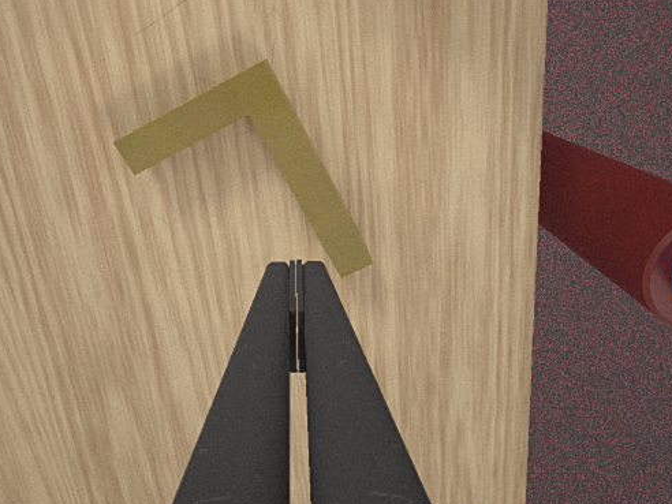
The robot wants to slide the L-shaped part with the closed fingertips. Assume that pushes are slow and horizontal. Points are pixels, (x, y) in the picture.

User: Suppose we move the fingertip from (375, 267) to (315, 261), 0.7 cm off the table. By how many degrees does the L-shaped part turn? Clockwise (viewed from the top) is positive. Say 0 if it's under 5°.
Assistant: 14

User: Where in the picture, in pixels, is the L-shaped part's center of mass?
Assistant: (263, 154)
